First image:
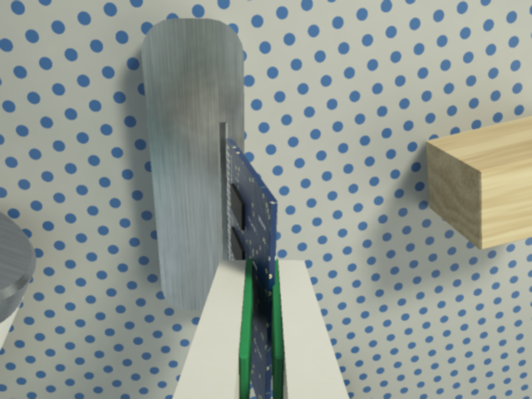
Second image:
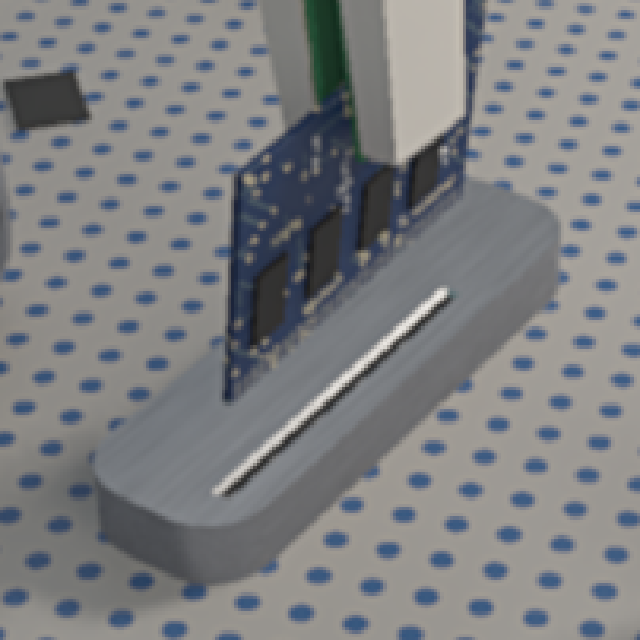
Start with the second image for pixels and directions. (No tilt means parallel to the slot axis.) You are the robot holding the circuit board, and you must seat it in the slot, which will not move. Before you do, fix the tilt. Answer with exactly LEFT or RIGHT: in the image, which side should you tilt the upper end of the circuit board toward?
LEFT
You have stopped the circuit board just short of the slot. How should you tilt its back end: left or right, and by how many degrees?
Left, 5°
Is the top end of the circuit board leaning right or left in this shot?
Right.
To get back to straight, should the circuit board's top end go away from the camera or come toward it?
Away
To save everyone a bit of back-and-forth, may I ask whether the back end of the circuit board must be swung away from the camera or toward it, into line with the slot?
Away
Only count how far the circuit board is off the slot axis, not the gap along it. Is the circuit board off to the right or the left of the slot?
It's off to the right.
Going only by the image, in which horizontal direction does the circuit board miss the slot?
Rightward
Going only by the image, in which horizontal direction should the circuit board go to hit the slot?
Leftward
